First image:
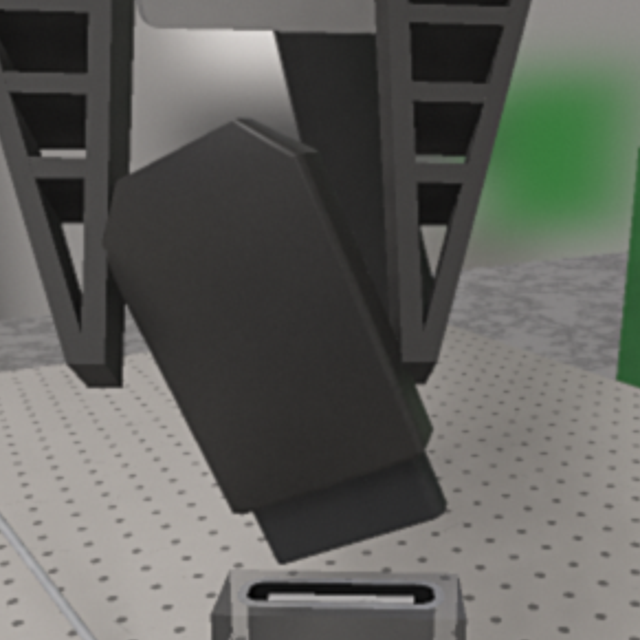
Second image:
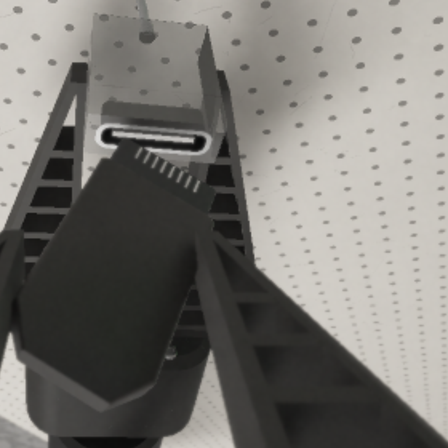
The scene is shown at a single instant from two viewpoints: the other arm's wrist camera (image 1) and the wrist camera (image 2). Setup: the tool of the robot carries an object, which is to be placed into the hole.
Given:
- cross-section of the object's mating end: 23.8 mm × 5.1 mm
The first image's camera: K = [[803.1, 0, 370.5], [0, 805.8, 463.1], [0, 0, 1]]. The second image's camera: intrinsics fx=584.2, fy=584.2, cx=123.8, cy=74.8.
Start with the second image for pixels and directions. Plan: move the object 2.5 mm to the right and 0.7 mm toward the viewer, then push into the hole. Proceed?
No. That move goes the wrong way. Tilt the object's back end 23° to the right and 5° away from the viewer, pivoting on its leading end. Twist it 12° anticlockwise, as seen from its back end. Shift the object 2.5 mm to the left and 0.7 mm toward the viewer. Then guide it straight in.

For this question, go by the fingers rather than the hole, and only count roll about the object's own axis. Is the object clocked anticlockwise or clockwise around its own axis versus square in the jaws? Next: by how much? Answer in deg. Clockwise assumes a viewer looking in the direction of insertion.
19° clockwise
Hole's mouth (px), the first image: (341, 592)
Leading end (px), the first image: (360, 534)
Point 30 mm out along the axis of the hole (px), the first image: (340, 366)
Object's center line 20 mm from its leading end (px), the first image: (295, 393)
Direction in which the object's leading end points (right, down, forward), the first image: [0.39, 0.88, 0.27]
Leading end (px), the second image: (166, 168)
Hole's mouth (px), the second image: (153, 139)
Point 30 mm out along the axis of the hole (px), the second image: (161, 254)
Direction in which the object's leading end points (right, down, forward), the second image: [0.39, -0.56, 0.73]
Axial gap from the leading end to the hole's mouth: 8.3 mm
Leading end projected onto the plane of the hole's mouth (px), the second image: (164, 141)
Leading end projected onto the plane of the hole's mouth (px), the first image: (360, 593)
